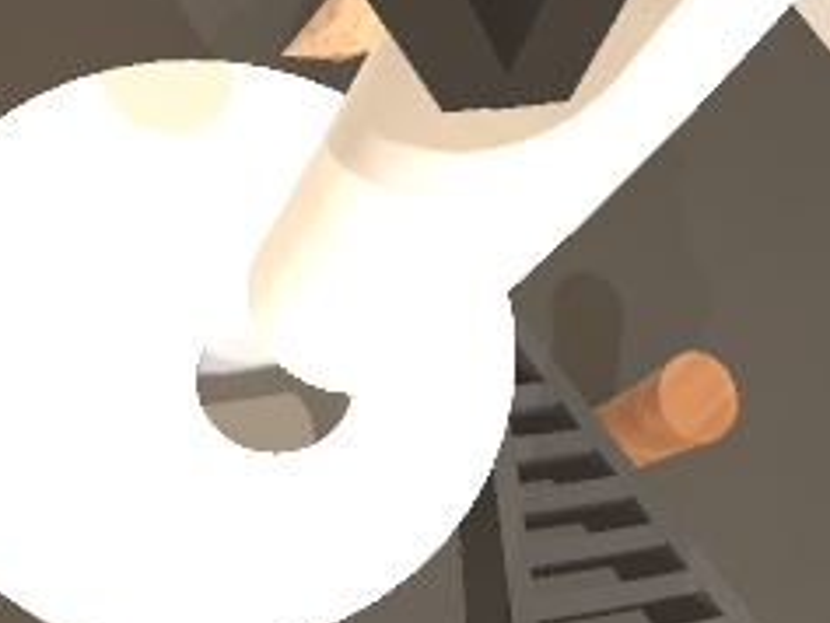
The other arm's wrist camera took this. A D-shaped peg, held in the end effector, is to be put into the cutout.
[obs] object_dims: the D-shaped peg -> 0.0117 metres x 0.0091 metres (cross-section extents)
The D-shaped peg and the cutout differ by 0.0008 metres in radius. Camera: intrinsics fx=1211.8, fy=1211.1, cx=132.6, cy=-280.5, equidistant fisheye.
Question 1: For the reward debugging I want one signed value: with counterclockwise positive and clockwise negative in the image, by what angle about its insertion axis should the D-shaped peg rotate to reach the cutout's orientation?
23°
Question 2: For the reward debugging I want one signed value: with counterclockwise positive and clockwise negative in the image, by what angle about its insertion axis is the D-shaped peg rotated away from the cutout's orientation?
-23°
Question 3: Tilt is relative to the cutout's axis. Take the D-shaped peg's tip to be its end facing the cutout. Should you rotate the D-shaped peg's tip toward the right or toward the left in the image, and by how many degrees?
Toward the right, 7°
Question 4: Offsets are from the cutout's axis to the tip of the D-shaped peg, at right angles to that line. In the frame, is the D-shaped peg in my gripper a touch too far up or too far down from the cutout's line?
down
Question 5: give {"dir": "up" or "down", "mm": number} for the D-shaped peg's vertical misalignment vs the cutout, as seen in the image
{"dir": "down", "mm": 4}
